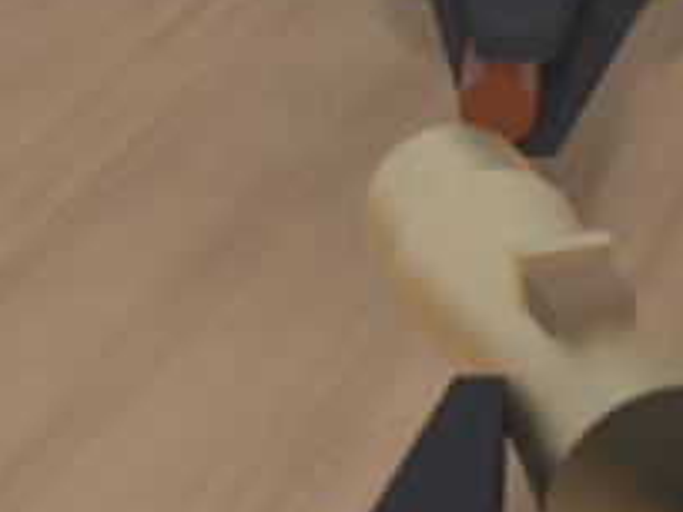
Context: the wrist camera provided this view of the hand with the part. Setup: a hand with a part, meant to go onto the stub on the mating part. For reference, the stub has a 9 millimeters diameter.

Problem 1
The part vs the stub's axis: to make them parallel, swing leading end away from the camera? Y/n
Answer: No
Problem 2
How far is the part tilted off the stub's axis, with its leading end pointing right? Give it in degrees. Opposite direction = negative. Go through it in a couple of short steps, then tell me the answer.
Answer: Leading end at (449, 207)
50 mm back along its center line: (605, 419)
If it were straight, that would be at (407, 491)
The difference has a component of 187.1 px right
At about 11.75 px/mm, that's 187.1 / 11.75 = 15.9 mm
Its back end leans asin(15.9 / 50) = 19° that way, so its leading end points left
So: -19
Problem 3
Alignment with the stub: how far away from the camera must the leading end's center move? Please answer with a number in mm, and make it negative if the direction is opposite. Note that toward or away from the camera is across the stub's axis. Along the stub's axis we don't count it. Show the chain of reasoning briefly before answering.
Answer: Leading end at (449, 207), stub at (496, 110)
Gap along the axis ≈ 18.2 mm
Pushed straight on, it lands at (460, 132)
Its miss has a component of 26.8 px away from the camera
Scale that way ≈ 7.67 px/mm
Offset = 26.8 / 7.67 = 3.5 mm
So: -3.5
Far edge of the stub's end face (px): (492, 144)
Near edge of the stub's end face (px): (501, 75)
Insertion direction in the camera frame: [-0.03, -0.46, 0.89]
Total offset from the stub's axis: 5.2 mm
